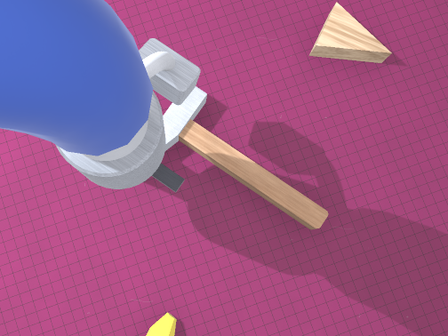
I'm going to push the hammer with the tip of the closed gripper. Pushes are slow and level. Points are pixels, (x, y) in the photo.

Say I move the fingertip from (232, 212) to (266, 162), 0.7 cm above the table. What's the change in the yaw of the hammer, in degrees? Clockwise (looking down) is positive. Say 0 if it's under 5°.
-24
